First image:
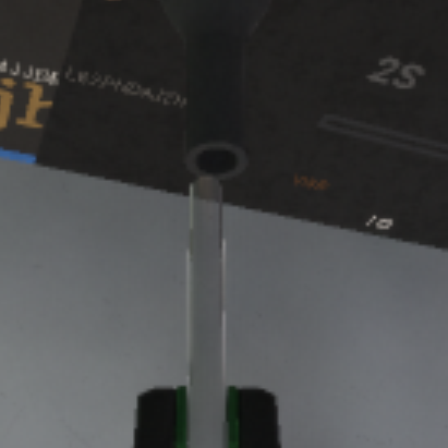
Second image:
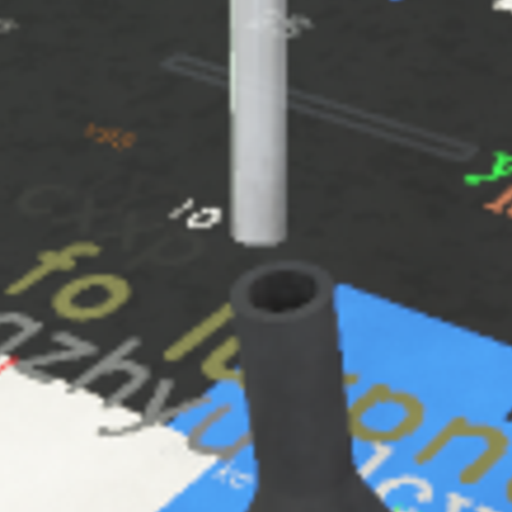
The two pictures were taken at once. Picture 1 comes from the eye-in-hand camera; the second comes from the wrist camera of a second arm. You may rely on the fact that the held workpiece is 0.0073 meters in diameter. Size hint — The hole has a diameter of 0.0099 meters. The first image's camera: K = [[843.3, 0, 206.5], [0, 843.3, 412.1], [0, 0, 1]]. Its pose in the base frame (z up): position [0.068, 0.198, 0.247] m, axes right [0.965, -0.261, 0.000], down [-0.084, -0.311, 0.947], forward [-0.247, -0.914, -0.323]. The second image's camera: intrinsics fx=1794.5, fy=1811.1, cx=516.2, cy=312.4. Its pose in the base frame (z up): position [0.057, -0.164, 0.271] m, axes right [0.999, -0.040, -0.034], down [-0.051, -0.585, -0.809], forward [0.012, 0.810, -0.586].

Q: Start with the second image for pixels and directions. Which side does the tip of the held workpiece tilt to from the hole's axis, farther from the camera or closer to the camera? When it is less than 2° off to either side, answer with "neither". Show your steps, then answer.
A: If it were straight, the held workpiece would be seen about 57° from end-on
It's seen about 74° from end-on
Its rear end leans 74 - 57 = 17° farther from the camera, so its tip points closer to the camera
Answer: closer
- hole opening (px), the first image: (216, 161)
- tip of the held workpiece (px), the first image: (205, 189)
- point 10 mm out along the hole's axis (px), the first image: (216, 199)
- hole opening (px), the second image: (282, 290)
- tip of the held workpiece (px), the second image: (260, 237)
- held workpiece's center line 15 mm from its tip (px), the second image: (259, 127)
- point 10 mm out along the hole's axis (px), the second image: (273, 229)
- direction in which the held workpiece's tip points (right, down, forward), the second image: [-0.04, 0.95, 0.32]
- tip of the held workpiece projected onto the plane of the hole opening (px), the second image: (267, 285)
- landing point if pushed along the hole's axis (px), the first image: (205, 159)

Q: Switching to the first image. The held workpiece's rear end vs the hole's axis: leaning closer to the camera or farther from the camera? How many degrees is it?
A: 18° closer

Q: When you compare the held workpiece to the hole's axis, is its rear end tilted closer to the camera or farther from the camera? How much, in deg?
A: 18° closer

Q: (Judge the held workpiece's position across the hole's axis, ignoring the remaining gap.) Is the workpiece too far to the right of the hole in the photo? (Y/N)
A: N

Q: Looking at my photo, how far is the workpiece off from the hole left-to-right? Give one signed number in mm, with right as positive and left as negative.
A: -2.5 mm
